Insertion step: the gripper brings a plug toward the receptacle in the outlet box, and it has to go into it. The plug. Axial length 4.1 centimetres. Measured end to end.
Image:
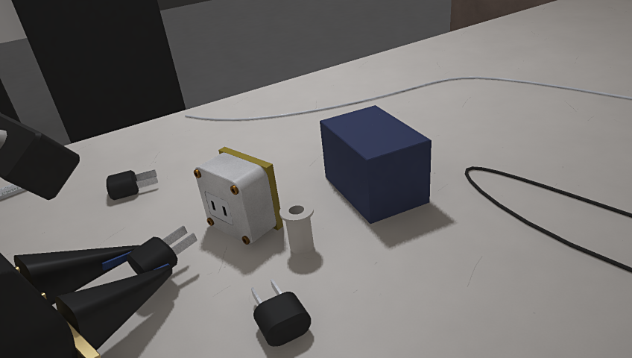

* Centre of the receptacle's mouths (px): (218, 208)
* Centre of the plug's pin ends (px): (190, 232)
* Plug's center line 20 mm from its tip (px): (164, 250)
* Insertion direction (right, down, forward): [0.64, -0.45, 0.62]
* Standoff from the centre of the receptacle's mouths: 30 mm
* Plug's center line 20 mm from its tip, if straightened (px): (165, 249)
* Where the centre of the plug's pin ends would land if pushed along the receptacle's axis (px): (224, 210)
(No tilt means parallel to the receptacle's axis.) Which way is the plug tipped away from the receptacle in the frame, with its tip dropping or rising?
rising
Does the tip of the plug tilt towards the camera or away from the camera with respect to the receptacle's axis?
Towards
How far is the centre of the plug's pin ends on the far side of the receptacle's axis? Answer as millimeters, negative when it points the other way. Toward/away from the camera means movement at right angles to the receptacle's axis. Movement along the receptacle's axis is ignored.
-5
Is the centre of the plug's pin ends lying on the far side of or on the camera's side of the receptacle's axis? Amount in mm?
5 mm to the camera's side
